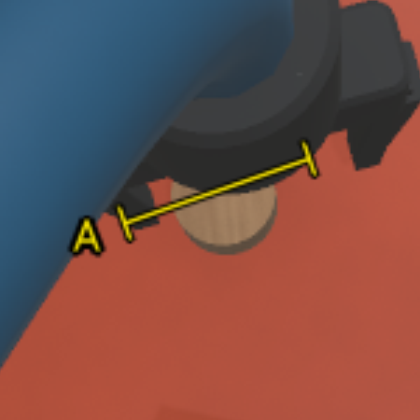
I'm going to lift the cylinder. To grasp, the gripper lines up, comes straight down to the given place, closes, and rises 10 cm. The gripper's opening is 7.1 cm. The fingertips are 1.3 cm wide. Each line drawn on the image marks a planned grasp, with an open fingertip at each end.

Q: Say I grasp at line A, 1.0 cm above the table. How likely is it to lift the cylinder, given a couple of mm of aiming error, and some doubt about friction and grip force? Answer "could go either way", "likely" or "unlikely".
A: likely
